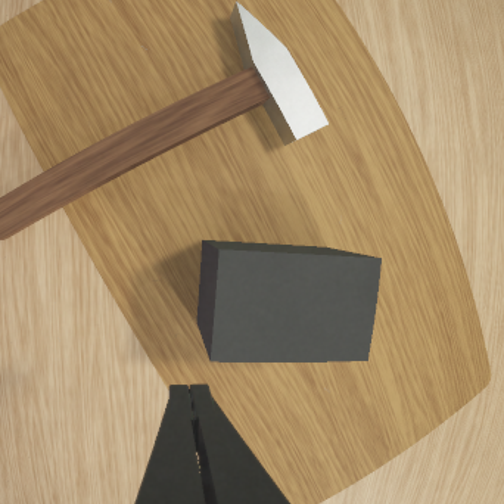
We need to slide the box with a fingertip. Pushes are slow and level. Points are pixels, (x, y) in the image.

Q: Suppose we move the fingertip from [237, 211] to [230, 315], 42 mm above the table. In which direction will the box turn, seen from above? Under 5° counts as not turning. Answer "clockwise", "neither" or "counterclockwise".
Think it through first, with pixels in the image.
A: In the image, it goes mostly down.
The center of mass is at [279, 295].
The push's line passes left of the center of mass.
Pushing down, left of the center of mass, turns it counterclockwise.
Answer: counterclockwise
